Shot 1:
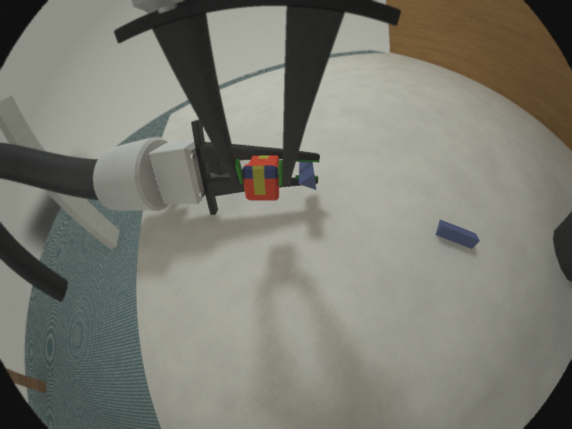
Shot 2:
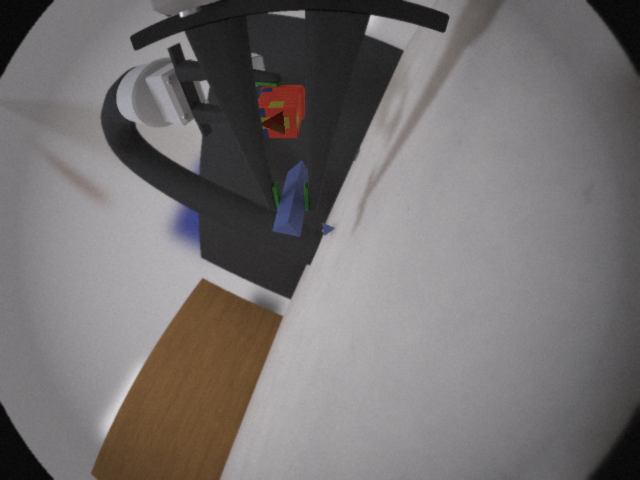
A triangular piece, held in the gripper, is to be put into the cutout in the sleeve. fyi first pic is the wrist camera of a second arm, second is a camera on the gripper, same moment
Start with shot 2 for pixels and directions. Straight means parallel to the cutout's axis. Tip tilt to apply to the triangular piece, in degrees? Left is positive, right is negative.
+4.0°
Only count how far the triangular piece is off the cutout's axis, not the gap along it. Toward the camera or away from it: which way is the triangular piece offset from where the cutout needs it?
Away
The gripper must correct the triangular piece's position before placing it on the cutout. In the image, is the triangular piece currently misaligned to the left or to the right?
To the right
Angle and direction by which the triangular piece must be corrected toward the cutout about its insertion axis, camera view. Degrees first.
19.9° clockwise
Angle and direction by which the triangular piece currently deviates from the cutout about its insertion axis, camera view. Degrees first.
19.9° counterclockwise
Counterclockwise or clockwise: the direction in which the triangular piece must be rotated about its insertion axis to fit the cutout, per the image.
clockwise
